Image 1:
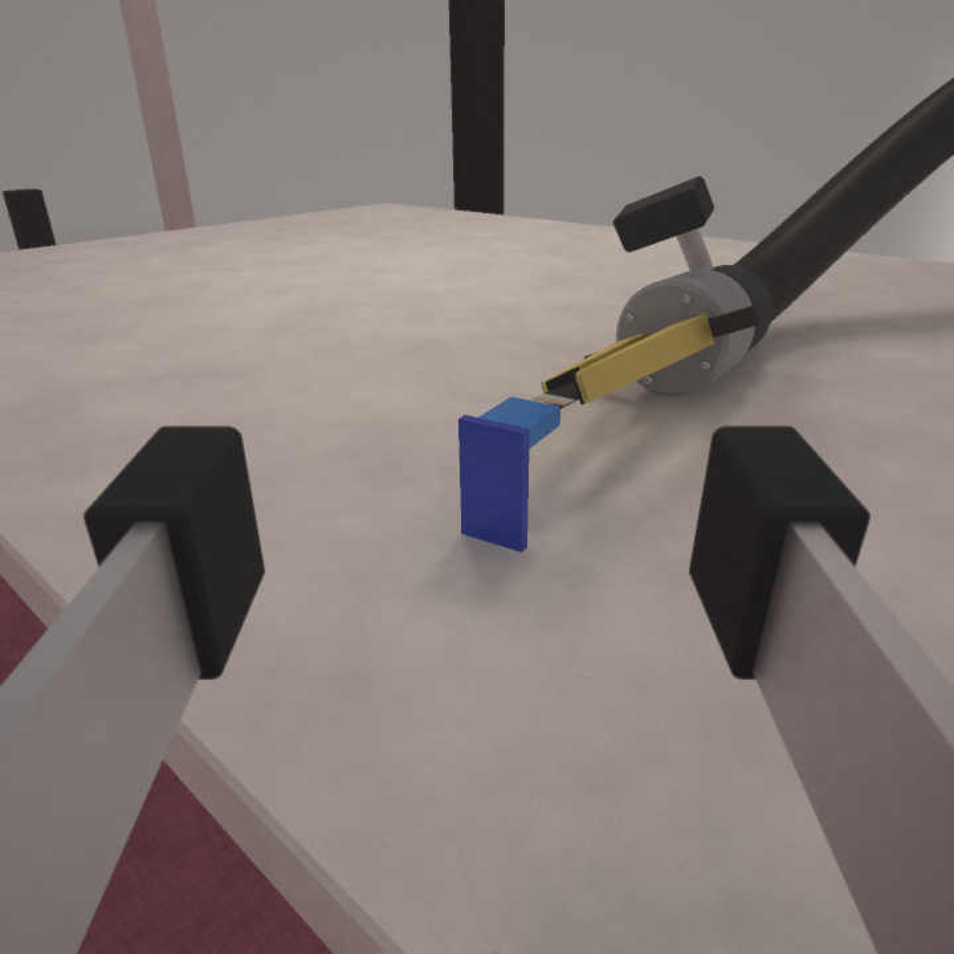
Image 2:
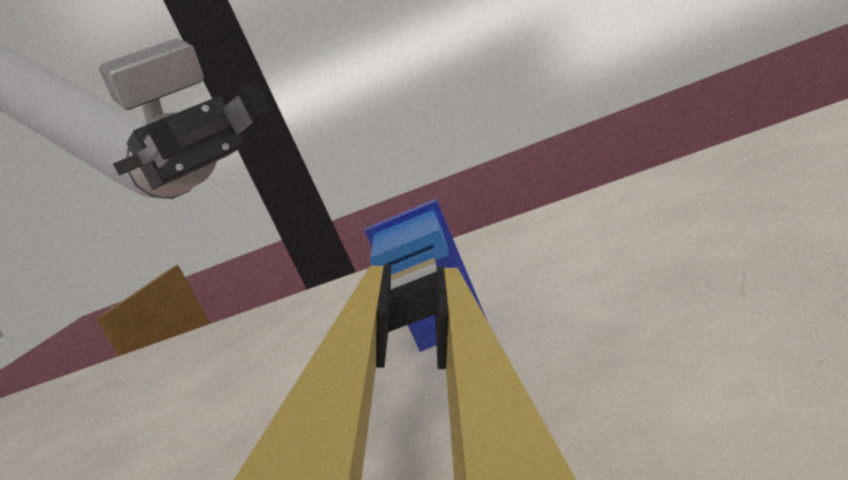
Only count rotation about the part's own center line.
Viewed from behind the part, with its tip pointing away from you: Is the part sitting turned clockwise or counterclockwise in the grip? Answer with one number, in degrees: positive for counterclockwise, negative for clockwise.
24
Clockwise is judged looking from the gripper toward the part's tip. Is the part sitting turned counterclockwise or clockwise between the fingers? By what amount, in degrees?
counterclockwise, 24°
